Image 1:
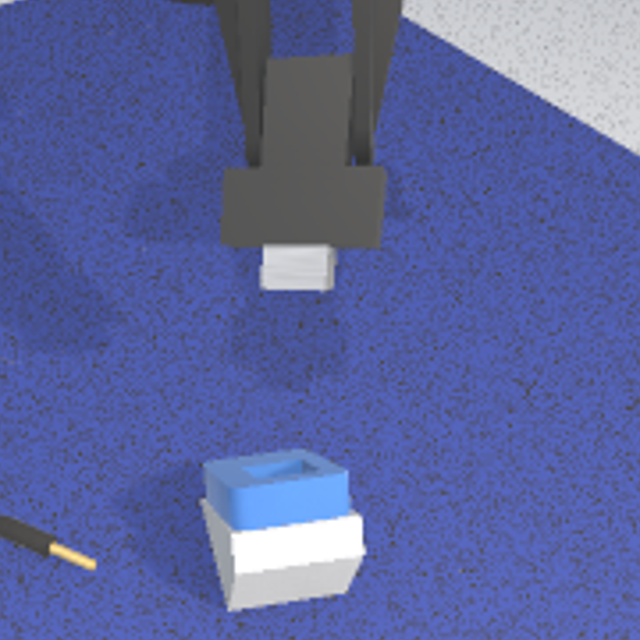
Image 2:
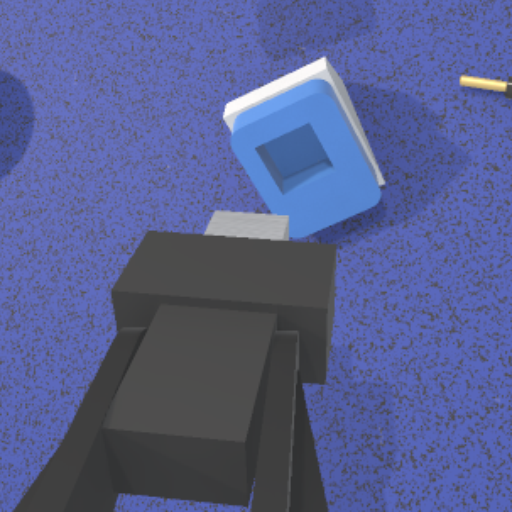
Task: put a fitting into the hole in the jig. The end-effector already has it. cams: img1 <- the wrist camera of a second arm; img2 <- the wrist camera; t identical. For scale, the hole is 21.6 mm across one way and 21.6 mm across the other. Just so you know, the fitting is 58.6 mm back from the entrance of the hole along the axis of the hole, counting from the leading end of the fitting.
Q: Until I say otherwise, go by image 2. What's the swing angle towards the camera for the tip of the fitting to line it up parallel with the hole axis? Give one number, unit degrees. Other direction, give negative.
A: -1

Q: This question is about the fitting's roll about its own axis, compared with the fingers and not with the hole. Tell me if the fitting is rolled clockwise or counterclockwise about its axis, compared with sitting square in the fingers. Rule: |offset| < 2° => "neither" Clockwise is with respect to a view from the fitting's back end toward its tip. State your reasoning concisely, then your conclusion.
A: Across its tip, its midline runs from (219, 239) to (287, 245)
Square in the fingers, that would run from (219, 239) to (287, 245)
So it's rolled about 0°
So: neither

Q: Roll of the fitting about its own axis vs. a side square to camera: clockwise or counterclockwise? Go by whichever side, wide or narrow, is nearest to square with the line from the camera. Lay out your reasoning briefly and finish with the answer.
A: Across its tip, its midline runs from (219, 239) to (287, 245)
Square to the camera, that would run from (220, 231) to (286, 253)
So it's rolled about 17° counterclockwise
So: counterclockwise

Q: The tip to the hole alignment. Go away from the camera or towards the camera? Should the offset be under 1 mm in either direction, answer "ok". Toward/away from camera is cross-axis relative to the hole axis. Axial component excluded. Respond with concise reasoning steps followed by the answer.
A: Image 2: tip at (253, 242), hole at (295, 159)
Image 1: tip at (297, 289), hole at (280, 468)
Let g be the gap along the axis, d the offset away from image 2's camera, and s the offset to the right in image 2
s ≈ -11.7 mm
In image 2 it looks 21.6 mm out along the axis: 0.47 g + 0.88 d + 0.05 s = 21.6
In image 1 it looks 55.5 mm out along the axis: 0.98 g + 0.2 d + 0.05 s = 55.5
Solving: g = 58.5 mm, d = -6.0 mm
So: away

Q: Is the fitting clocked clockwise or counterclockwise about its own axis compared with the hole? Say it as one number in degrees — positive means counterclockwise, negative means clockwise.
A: -27

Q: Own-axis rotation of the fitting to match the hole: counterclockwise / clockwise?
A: counterclockwise

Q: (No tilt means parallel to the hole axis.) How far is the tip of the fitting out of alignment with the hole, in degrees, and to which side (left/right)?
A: 9 degrees, right

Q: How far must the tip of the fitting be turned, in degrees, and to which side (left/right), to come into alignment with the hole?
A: 9 degrees, left
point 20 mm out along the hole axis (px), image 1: (275, 410)
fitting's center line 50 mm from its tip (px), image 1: (310, 117)
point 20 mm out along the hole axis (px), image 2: (296, 188)
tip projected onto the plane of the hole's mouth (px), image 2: (263, 143)
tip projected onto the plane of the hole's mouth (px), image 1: (311, 471)

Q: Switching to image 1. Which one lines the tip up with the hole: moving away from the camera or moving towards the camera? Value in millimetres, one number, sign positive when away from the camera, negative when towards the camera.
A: 8.4

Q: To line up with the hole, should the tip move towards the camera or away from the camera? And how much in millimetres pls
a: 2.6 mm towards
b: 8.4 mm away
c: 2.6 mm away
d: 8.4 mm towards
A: b

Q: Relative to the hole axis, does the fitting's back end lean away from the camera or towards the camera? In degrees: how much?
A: towards, 1°
